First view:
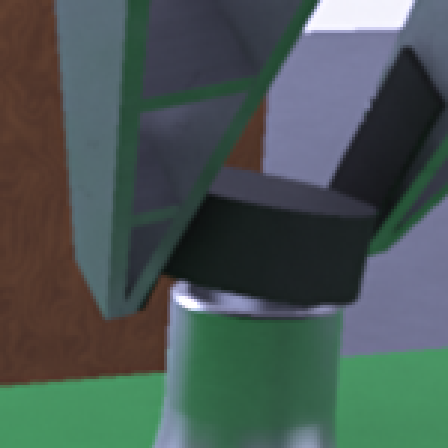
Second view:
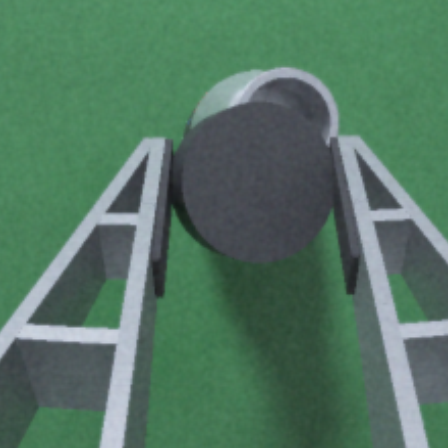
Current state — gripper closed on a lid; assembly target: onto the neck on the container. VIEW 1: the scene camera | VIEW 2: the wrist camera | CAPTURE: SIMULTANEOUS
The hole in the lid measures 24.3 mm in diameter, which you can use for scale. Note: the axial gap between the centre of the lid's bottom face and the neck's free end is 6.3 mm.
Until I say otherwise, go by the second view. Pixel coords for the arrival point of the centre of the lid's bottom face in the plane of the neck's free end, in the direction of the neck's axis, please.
(238, 183)
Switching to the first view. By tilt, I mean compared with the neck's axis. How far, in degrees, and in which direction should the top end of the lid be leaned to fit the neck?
7° to the left
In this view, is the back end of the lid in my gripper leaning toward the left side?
No
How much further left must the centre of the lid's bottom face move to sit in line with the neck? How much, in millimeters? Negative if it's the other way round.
-2.1
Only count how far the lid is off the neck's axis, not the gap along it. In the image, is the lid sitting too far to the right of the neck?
No
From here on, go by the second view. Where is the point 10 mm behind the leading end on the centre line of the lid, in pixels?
(259, 182)
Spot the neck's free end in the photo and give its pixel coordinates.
(287, 121)
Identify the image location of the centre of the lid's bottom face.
(242, 183)
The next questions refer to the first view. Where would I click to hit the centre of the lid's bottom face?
(242, 276)
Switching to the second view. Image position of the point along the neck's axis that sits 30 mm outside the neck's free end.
(324, 104)
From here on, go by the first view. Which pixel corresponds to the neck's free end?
(257, 293)
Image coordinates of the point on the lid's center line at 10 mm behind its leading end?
(258, 197)
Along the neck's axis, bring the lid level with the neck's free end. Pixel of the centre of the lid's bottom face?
(239, 324)
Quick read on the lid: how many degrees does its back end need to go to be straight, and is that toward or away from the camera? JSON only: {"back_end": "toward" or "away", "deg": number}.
{"back_end": "toward", "deg": 5}
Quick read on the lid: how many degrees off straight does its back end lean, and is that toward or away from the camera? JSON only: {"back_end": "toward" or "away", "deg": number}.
{"back_end": "away", "deg": 5}
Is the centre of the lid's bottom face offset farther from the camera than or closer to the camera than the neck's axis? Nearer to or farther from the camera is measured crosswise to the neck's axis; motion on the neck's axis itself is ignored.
closer
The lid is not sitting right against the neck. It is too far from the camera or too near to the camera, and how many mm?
Too near to the camera, by 16.0 mm.
